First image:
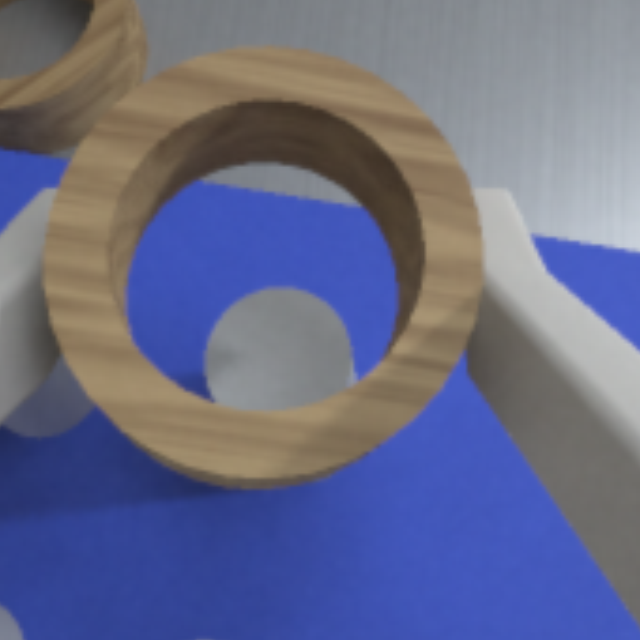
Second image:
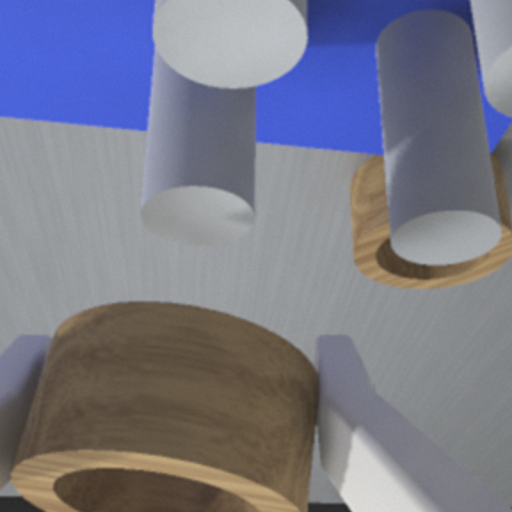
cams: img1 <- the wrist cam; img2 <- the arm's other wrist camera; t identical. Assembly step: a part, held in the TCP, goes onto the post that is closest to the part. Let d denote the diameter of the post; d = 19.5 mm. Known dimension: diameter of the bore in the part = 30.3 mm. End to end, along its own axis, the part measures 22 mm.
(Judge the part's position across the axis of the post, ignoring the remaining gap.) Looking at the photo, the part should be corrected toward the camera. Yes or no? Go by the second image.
Yes
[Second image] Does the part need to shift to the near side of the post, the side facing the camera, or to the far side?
near
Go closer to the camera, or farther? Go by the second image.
Closer.
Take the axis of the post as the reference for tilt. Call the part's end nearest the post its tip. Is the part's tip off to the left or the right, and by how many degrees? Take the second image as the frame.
The right, 7.7°
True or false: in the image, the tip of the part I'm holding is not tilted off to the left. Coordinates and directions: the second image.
True
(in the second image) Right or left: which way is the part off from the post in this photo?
It's off to the left.
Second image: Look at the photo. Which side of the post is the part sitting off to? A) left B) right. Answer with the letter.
A
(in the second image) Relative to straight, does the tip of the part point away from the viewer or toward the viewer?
away
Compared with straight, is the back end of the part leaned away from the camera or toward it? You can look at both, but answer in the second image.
Toward the camera
